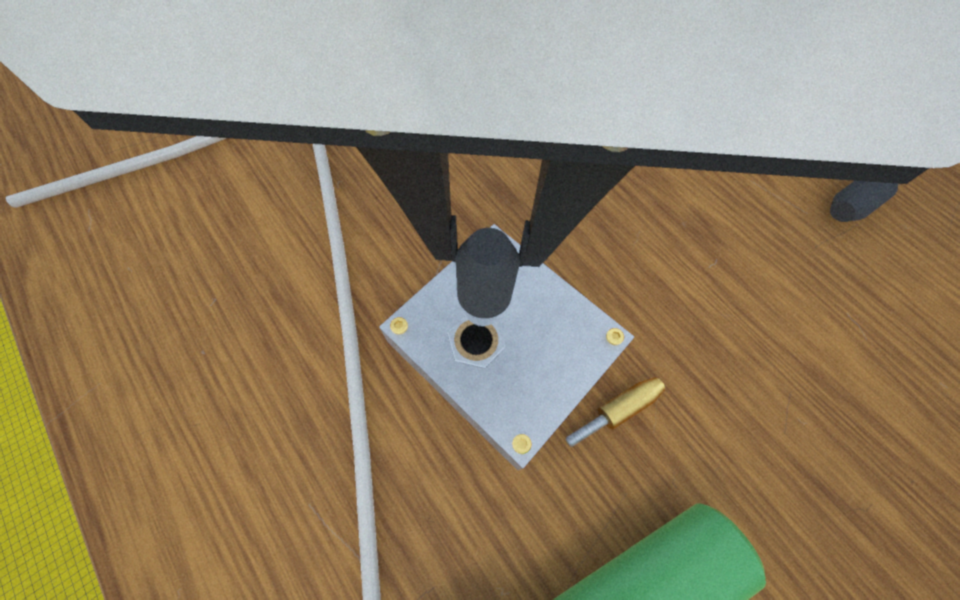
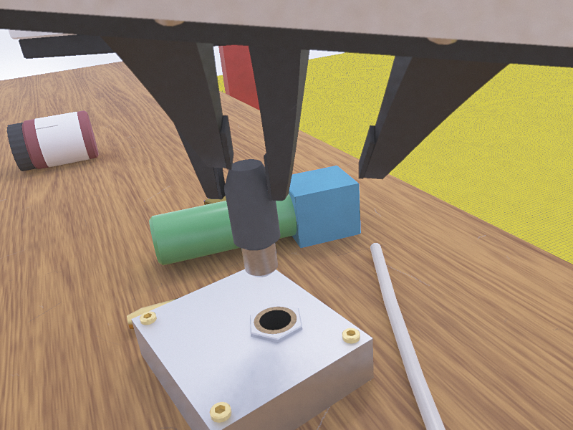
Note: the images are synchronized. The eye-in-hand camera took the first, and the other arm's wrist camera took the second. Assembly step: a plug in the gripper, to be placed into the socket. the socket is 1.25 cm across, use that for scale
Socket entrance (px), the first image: (476, 339)
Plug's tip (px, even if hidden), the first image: (482, 310)
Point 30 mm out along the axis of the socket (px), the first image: (477, 309)
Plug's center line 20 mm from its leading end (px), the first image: (485, 284)
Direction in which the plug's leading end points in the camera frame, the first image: [-0.03, 0.40, 0.91]
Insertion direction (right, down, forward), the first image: [-0.02, 0.40, 0.92]
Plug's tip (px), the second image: (262, 270)
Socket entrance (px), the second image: (275, 319)
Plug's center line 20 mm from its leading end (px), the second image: (254, 222)
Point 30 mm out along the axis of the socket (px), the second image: (266, 253)
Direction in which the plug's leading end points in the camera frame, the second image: [0.11, 0.89, 0.44]
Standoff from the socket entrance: 24 mm
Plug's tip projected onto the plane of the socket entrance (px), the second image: (269, 323)
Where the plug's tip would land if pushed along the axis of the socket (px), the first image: (481, 334)
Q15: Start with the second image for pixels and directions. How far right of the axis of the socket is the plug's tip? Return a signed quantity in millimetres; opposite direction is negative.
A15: -2
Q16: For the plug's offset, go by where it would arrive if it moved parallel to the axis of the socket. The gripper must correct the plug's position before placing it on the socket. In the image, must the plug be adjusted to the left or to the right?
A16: To the right
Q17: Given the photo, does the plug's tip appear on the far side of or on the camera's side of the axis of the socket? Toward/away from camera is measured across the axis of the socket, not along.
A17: Camera's side
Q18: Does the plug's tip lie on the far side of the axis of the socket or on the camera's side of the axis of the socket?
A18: Camera's side
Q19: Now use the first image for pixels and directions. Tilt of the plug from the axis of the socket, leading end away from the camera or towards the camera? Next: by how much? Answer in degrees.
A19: 0°
